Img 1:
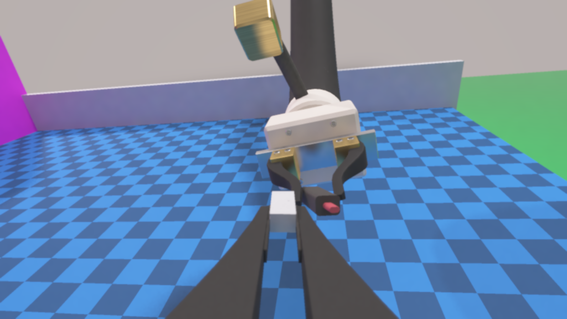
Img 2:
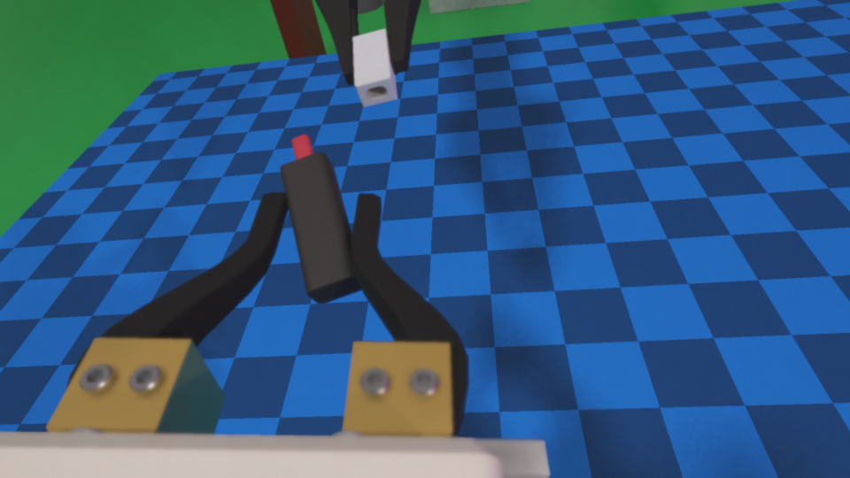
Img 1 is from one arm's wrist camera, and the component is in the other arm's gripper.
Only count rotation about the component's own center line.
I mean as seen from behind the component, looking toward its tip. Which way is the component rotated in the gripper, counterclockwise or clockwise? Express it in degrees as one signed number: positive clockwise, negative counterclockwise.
-10
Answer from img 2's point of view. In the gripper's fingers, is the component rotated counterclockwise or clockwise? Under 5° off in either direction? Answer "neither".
Counterclockwise
